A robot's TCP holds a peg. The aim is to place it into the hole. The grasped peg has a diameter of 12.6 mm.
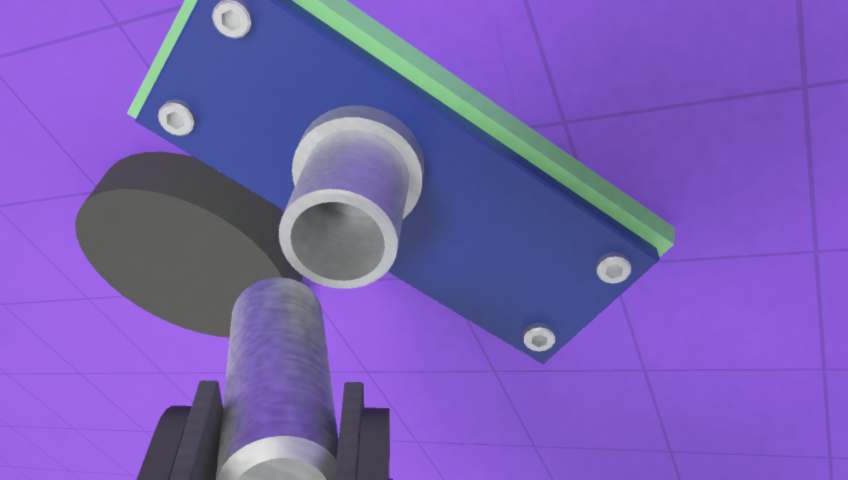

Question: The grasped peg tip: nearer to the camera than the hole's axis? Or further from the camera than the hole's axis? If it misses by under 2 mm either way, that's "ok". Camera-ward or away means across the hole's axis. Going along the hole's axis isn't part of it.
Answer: further

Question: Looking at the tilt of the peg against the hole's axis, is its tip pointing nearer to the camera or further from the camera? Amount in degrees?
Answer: further, 14.7°

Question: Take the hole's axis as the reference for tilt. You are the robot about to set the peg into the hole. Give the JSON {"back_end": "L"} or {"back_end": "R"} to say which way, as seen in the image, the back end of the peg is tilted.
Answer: {"back_end": "R"}

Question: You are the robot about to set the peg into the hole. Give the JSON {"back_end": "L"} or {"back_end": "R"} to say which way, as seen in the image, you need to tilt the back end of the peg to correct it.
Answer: {"back_end": "L"}

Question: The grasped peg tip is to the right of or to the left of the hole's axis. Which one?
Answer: left

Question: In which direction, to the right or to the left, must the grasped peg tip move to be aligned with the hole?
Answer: right

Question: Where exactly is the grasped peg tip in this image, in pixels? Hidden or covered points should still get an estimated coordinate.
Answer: [277, 313]

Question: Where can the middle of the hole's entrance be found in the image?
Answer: [337, 242]

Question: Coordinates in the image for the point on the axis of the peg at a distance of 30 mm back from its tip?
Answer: [279, 446]

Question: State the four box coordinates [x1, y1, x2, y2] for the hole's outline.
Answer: [290, 201, 384, 280]

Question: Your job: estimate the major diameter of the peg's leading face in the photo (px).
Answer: 69 px

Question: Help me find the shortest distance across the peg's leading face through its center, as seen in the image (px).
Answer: 60 px

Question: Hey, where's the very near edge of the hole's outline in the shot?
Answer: [350, 204]

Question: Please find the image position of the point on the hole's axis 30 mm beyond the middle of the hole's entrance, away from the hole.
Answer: [289, 404]

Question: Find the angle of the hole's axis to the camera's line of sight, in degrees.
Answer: 35.6°

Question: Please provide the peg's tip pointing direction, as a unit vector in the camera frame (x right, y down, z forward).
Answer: [-0.17, -0.39, 0.91]

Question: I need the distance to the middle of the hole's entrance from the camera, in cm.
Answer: 10.6 cm

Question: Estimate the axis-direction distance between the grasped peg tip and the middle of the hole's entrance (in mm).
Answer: 2.3 mm

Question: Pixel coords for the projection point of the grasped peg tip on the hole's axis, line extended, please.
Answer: [334, 252]

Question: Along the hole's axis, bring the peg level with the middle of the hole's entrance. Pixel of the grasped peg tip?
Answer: [281, 302]
